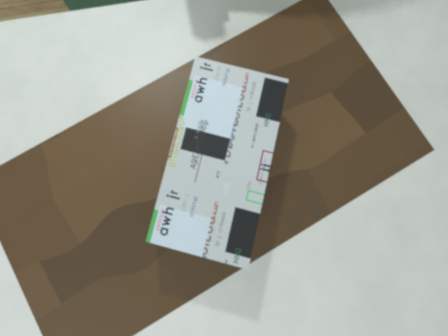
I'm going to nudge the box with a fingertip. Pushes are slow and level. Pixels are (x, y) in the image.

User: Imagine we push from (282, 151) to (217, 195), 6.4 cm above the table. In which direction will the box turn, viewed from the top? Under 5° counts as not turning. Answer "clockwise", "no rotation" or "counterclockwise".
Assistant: clockwise
